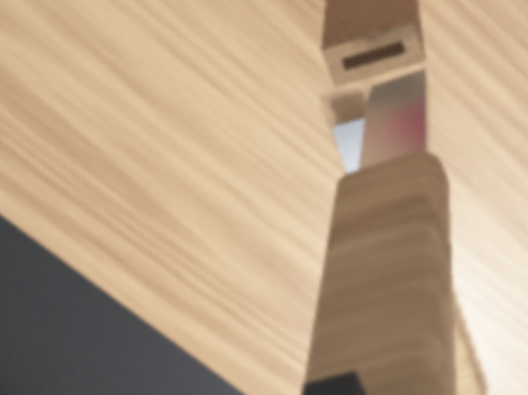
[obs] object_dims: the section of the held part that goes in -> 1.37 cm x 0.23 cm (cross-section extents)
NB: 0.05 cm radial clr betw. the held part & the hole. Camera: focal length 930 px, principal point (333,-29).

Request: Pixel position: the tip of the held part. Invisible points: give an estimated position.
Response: (399,78)
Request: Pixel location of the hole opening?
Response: (373,56)
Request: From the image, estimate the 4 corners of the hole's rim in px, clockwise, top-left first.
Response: (340,58), (402,40), (406,53), (345,71)
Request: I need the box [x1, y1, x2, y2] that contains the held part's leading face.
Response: [371, 67, 426, 90]
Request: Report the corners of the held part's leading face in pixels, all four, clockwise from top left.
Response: (371,85), (425,67), (426,72), (373,90)
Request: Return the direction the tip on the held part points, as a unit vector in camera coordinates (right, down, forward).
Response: [0.10, -0.34, 0.94]
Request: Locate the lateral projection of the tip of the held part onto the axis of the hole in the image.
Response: (373,66)
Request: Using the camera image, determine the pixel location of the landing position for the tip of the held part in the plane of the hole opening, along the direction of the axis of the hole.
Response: (398,67)
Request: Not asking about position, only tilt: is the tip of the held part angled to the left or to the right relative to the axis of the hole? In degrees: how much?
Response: right, 3.6 degrees
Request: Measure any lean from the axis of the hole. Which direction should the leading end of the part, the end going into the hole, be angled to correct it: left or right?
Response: left
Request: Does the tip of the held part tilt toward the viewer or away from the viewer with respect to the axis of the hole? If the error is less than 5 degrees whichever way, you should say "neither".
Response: neither
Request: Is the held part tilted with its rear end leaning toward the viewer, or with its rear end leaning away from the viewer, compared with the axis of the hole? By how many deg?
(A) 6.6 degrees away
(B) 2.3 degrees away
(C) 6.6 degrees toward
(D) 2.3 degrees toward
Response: D
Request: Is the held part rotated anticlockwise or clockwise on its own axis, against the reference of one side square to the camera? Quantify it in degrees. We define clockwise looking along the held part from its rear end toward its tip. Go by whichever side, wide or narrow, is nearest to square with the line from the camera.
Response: anticlockwise, 25.3 degrees
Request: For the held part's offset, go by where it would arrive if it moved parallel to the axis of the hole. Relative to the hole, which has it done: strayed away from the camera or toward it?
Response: away
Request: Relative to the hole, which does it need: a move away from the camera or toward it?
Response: toward
